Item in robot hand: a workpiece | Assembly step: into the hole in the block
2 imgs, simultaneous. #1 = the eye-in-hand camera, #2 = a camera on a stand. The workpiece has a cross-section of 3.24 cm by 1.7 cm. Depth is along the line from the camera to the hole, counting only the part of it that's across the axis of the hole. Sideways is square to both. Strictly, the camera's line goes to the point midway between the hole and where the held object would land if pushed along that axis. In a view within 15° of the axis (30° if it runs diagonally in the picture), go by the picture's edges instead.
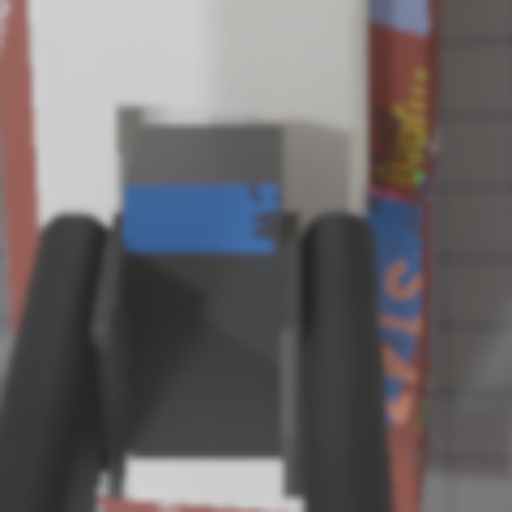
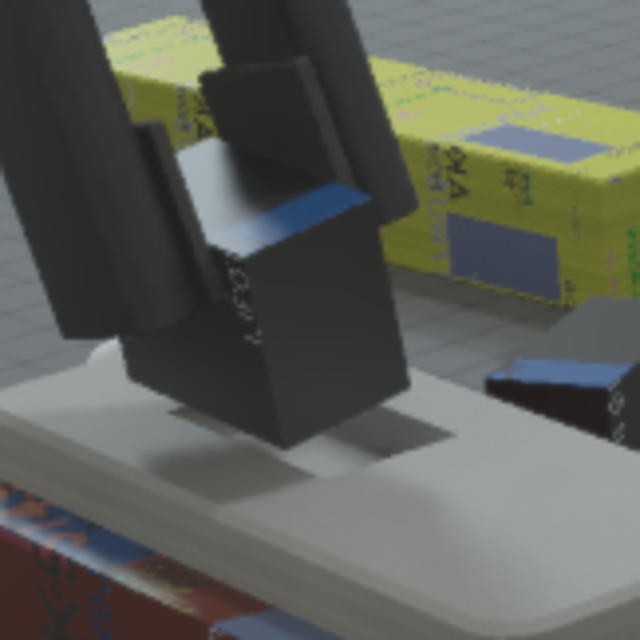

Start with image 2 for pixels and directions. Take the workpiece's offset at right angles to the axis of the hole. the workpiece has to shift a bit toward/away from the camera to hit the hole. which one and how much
away, 3 mm
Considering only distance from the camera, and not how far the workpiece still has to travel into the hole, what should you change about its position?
Move it farther from the camera
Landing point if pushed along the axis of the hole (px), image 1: (225, 232)
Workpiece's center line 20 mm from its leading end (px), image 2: (233, 223)
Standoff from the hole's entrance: 6 mm
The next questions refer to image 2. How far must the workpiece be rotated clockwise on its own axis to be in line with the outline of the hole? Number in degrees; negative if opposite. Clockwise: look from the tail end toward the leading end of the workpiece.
0.0
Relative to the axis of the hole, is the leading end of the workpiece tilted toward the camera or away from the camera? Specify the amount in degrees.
Away, 5.9°
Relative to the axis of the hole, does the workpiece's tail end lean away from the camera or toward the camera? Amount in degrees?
Toward, 5.9°
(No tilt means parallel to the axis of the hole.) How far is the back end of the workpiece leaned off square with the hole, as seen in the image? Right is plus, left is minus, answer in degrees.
-6.9°
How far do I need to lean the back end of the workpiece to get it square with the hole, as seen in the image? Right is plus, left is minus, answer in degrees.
6.9°
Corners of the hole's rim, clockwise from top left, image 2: (165, 411), (296, 371), (459, 435), (325, 478)
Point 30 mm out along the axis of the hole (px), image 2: (290, 169)
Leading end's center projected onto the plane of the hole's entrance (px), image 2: (272, 435)
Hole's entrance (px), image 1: (186, 230)
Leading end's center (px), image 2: (268, 384)
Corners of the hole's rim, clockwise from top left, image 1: (114, 103), (253, 109), (256, 353), (123, 344)
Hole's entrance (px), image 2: (310, 423)
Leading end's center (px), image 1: (215, 250)
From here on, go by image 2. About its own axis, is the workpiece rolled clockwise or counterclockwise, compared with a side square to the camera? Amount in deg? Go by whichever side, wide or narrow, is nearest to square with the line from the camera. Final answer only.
Counterclockwise, 28.4°
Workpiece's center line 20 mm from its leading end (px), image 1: (206, 313)
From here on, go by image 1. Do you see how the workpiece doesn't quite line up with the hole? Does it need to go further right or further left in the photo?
It needs to go further left.
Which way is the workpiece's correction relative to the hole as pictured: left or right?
Left
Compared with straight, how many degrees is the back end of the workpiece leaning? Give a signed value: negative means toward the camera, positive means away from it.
-5.6°
